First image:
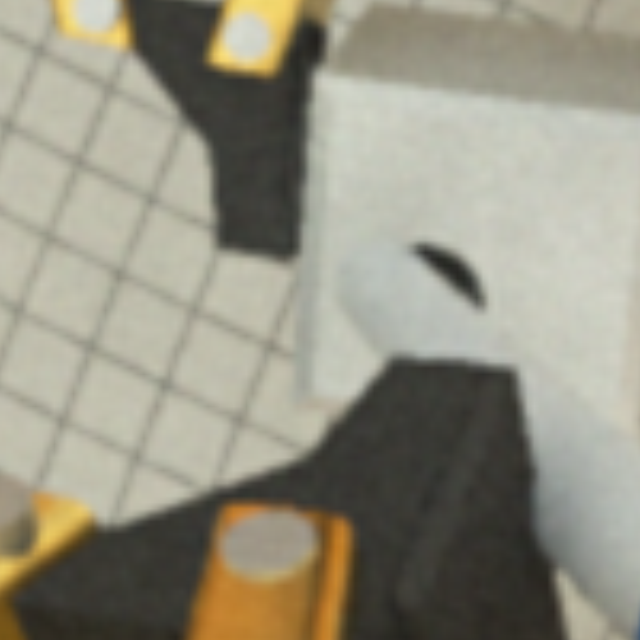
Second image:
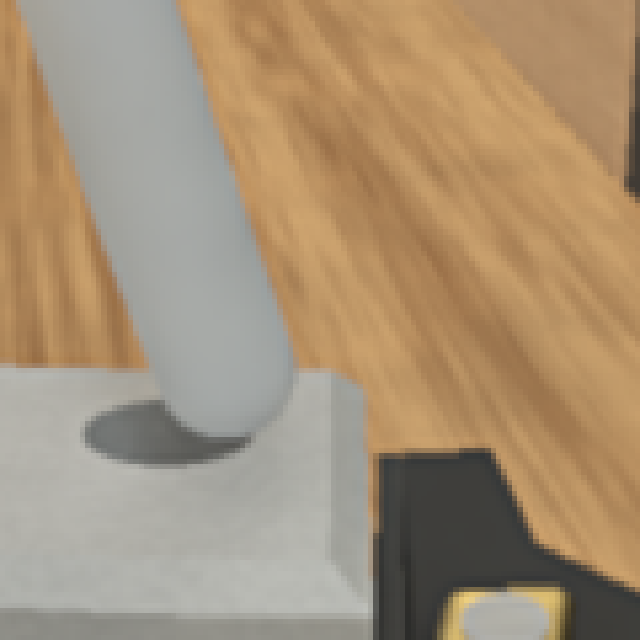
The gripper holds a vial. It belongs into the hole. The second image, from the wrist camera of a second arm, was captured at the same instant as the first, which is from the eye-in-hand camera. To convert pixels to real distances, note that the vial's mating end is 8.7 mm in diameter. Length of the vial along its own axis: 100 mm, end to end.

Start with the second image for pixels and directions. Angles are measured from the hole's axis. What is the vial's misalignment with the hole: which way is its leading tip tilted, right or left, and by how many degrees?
Right, 16 degrees
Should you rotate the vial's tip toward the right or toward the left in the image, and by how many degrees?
Toward the left, 16°
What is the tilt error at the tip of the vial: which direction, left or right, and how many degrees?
Right, 16°
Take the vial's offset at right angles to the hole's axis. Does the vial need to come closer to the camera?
No.
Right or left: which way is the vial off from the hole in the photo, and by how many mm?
Right, 4.9 mm
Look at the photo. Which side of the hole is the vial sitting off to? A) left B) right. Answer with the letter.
B
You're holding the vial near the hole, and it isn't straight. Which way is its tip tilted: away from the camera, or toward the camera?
away
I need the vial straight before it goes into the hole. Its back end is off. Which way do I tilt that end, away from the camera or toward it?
Away from the camera.
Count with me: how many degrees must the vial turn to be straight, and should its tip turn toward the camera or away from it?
6 degrees, toward the camera.
